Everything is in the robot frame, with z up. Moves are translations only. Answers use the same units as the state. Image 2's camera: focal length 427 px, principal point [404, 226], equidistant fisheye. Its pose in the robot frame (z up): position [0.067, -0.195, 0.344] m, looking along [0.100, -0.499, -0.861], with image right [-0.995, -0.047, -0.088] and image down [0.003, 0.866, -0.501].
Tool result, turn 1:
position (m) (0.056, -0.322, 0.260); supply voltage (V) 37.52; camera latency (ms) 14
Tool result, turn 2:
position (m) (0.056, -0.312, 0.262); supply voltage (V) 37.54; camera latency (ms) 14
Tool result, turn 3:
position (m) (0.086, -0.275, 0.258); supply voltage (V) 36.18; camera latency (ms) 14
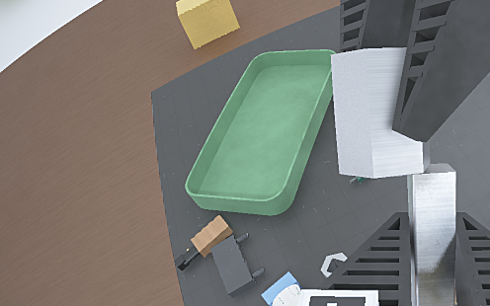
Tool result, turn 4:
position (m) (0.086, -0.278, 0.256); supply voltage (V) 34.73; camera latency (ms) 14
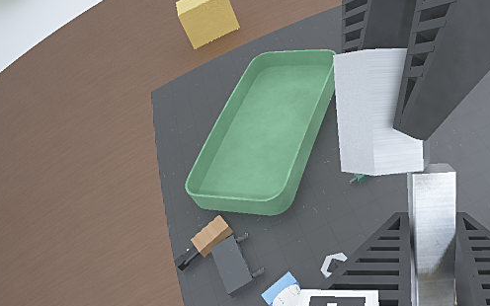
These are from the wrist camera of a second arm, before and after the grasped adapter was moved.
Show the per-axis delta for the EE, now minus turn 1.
(0.030, 0.044, -0.004)

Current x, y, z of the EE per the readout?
(0.086, -0.278, 0.256)

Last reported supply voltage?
34.73 V
